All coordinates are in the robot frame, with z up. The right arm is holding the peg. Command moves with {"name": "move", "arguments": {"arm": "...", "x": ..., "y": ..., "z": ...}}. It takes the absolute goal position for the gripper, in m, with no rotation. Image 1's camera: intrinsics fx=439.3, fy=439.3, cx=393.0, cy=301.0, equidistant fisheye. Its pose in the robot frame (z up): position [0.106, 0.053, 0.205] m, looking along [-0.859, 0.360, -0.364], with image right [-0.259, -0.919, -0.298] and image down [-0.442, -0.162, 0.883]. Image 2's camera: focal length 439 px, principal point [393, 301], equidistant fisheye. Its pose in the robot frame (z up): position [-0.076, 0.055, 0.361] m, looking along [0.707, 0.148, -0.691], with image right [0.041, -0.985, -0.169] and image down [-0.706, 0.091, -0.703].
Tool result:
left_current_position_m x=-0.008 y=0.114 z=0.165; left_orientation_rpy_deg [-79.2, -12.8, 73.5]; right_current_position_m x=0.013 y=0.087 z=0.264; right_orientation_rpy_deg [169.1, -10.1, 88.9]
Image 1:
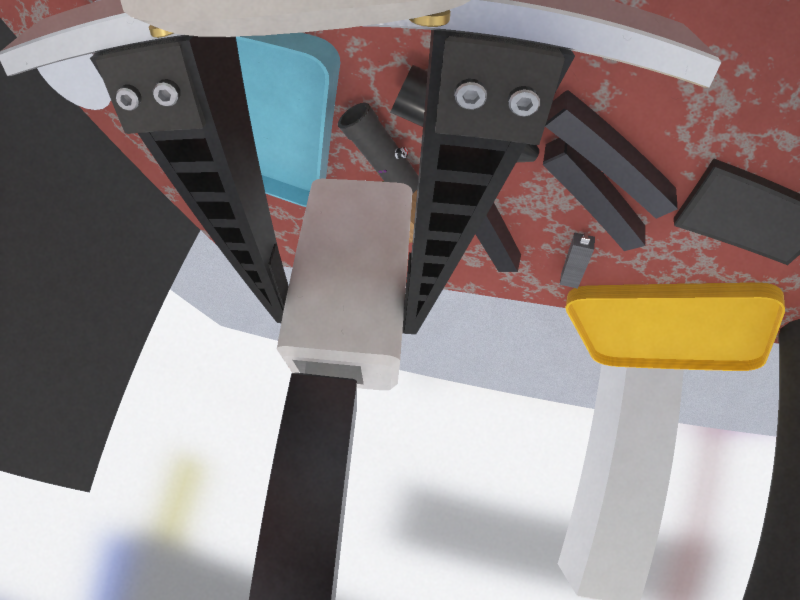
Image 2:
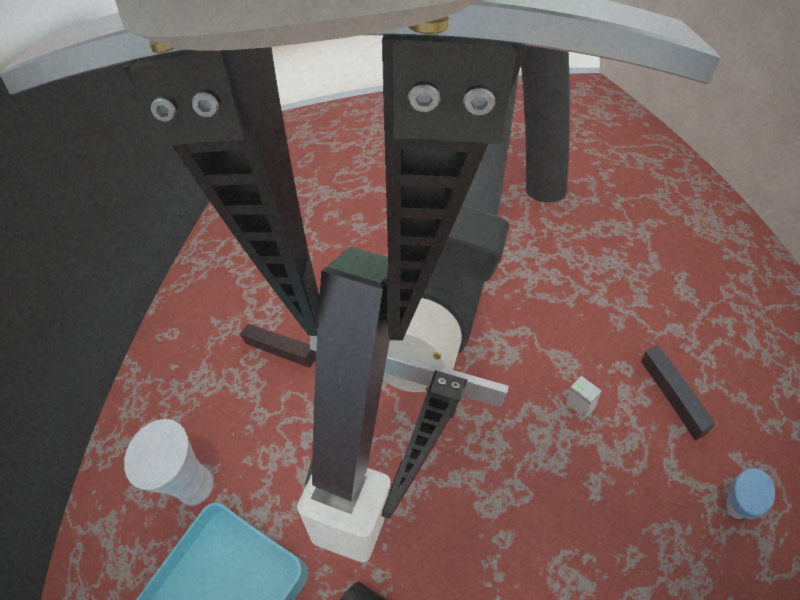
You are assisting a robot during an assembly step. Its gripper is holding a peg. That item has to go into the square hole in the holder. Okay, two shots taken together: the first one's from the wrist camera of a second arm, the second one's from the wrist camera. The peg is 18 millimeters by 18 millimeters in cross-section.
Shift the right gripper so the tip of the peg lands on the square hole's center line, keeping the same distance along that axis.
{"name": "move", "arguments": {"arm": "right", "x": 0.011, "y": 0.087, "z": 0.264}}
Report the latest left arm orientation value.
[-79.2, -12.8, 73.5]
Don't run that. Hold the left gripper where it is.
{"name": "move", "arguments": {"arm": "left", "x": -0.008, "y": 0.114, "z": 0.165}}
